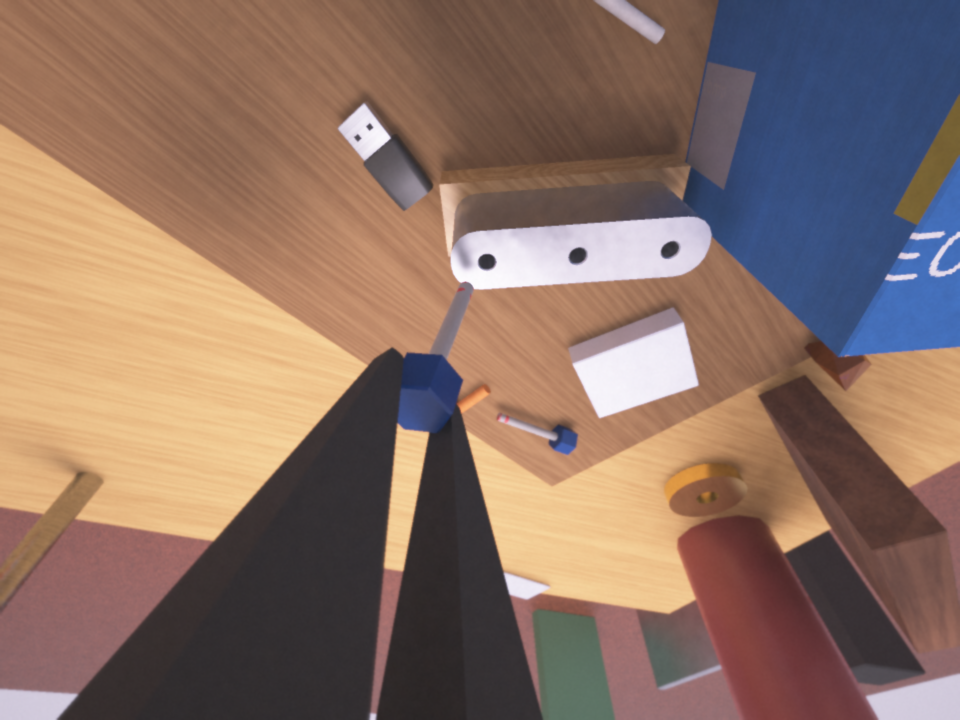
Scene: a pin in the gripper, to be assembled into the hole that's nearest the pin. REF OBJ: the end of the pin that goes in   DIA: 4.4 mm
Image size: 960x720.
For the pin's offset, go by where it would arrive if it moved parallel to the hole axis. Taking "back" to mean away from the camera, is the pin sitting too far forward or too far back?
too far back
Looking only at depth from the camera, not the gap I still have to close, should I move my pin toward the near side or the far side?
Toward the near side.
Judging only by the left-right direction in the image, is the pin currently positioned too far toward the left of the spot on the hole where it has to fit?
Yes
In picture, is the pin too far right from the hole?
No
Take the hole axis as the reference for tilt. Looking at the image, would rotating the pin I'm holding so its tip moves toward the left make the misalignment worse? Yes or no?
No
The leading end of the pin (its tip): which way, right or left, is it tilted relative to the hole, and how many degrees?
Right, 12°
